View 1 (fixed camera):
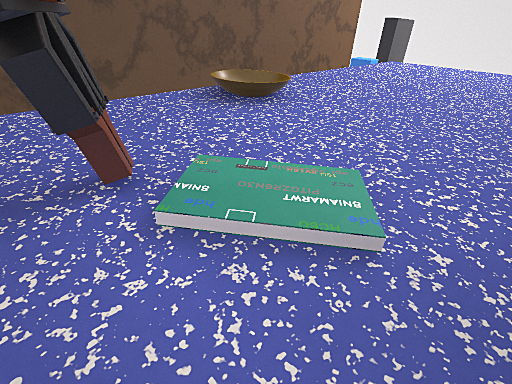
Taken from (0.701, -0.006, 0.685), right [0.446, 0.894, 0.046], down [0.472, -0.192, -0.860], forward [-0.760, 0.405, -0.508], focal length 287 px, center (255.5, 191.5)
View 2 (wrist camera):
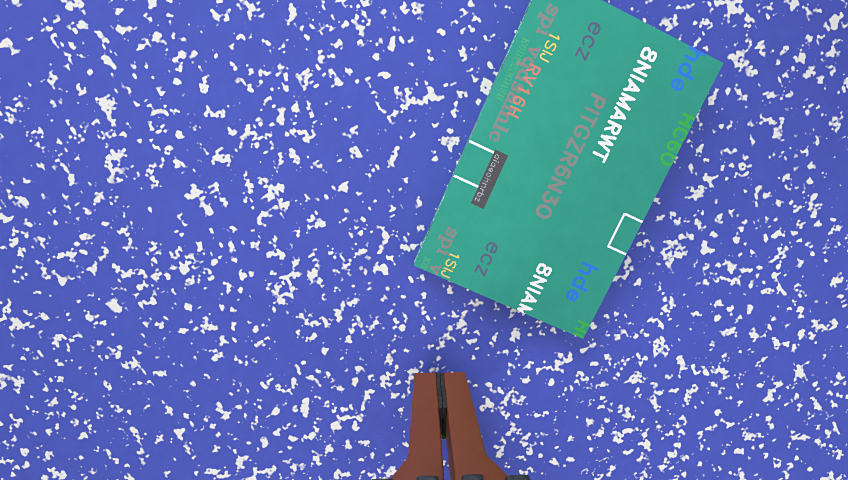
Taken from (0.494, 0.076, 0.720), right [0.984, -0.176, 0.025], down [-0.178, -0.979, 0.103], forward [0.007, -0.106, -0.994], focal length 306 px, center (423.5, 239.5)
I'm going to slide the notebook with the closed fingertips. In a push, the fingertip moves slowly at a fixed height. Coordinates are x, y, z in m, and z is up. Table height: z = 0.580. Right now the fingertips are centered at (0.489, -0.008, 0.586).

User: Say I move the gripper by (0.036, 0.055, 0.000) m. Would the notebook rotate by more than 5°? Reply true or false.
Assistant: false

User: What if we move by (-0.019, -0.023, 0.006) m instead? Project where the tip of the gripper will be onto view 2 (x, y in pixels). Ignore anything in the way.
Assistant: (406, 450)

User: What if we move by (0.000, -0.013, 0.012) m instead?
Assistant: (446, 432)
